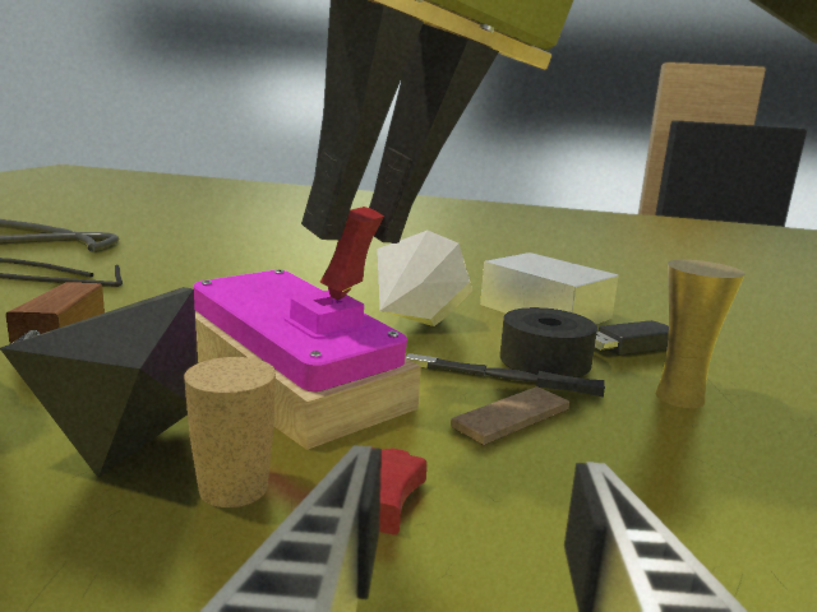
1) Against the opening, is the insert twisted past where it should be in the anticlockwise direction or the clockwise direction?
anticlockwise
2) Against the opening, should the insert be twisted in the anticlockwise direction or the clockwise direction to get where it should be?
clockwise
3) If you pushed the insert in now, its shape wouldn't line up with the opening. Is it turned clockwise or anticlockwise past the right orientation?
It's turned anticlockwise past it.
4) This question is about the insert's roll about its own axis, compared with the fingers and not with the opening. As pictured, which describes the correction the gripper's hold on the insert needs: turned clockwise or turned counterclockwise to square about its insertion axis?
It needs to be turned clockwise.
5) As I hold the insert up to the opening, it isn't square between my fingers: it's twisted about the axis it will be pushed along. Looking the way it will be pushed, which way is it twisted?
Counterclockwise
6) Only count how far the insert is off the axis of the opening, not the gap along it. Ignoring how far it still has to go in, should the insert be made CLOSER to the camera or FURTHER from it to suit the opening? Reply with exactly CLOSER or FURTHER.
CLOSER
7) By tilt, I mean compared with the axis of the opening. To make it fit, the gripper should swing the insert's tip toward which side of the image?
Right
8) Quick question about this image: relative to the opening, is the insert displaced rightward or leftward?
It's displaced rightward.
